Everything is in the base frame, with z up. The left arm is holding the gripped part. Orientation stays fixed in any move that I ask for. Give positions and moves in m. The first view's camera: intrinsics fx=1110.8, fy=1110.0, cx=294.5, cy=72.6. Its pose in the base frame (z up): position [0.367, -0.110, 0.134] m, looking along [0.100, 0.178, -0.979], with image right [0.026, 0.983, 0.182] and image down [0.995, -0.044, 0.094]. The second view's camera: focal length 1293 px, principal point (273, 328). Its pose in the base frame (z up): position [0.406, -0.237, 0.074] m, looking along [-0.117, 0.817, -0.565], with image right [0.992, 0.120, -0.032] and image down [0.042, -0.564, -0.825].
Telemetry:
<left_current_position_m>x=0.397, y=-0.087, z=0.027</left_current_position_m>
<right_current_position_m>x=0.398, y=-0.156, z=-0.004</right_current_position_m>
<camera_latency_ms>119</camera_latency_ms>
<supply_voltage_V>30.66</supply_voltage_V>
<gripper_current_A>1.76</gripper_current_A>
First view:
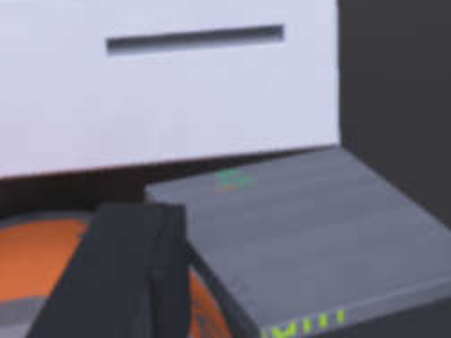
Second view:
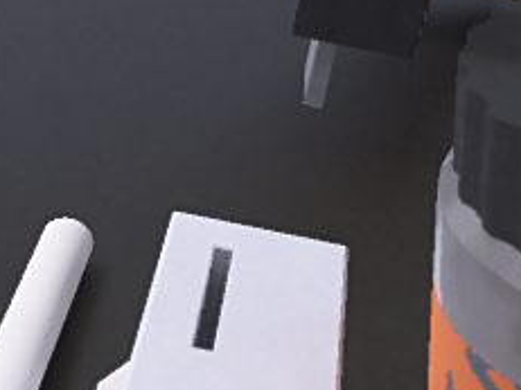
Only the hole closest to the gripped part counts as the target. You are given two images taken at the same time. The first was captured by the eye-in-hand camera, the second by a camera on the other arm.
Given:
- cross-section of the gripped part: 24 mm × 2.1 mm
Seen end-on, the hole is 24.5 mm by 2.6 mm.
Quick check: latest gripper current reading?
1.76 A
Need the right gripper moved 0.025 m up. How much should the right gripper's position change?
x=0.000, y=0.000, z=0.025
